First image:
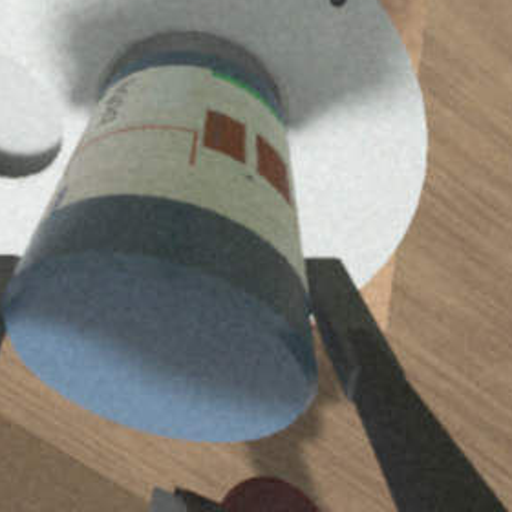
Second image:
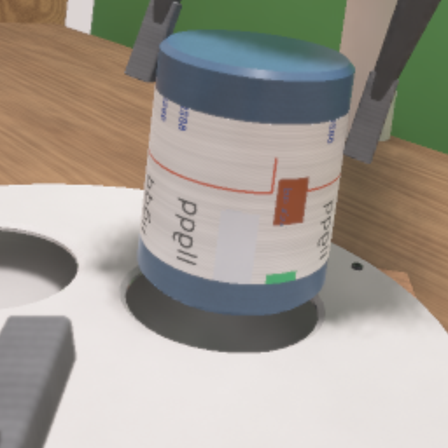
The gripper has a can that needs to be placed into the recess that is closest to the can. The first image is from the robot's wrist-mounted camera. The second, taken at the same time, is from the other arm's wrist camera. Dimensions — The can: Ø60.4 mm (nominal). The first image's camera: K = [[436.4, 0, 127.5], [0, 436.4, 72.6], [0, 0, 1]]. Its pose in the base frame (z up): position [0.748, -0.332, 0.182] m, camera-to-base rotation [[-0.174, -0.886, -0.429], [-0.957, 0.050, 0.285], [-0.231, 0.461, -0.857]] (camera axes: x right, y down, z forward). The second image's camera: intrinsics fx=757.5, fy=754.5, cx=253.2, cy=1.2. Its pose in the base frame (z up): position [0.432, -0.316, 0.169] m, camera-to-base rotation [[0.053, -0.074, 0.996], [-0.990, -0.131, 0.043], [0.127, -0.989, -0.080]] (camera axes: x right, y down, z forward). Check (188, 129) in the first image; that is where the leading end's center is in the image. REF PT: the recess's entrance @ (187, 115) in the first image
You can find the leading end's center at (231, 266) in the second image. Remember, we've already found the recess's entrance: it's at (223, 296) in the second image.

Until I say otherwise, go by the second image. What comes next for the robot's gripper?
Swing the can's tail end 3° away from the camera, pivoting on its leading end. Shift the can 1 mm left and 1 mm toward the camera. Then push it straight in.
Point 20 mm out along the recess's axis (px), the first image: (180, 151)
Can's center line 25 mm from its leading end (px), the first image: (178, 185)
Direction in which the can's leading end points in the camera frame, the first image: [0.22, -0.51, 0.83]
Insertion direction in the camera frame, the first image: [0.23, -0.46, 0.86]
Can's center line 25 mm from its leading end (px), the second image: (240, 193)
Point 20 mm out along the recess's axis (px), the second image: (230, 236)
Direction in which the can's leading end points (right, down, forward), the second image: [-0.12, 0.98, 0.14]
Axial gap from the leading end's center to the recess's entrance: 10 mm
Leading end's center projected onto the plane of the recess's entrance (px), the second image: (227, 295)
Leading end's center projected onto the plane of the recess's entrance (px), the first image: (191, 113)
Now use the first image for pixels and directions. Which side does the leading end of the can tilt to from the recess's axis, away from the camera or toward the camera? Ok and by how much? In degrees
3° toward
